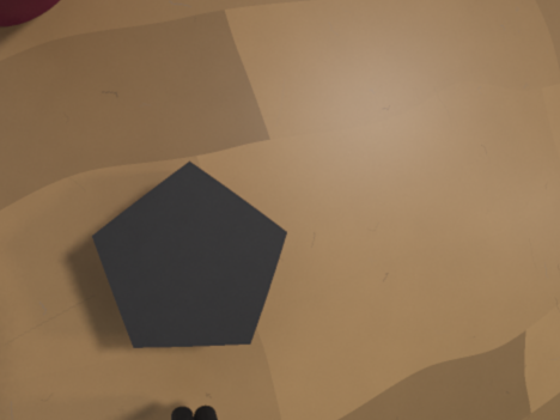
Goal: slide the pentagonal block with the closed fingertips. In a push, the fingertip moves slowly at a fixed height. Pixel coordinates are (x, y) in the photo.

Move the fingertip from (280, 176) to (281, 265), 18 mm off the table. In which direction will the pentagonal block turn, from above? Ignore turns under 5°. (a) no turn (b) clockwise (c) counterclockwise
b
